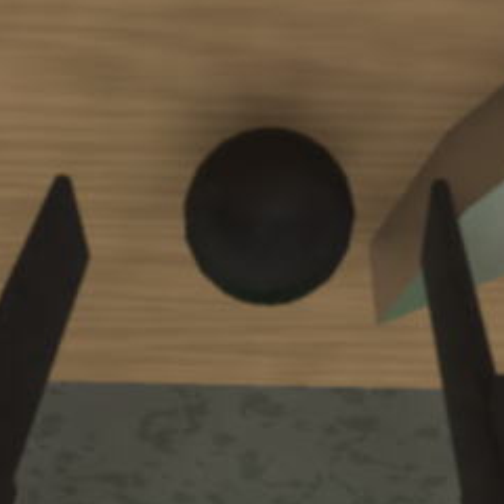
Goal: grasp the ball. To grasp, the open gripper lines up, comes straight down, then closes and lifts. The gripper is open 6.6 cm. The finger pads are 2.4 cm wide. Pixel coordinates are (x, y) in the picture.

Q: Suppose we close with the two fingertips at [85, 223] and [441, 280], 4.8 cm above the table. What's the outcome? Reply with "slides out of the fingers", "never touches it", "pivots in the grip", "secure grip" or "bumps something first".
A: never touches it
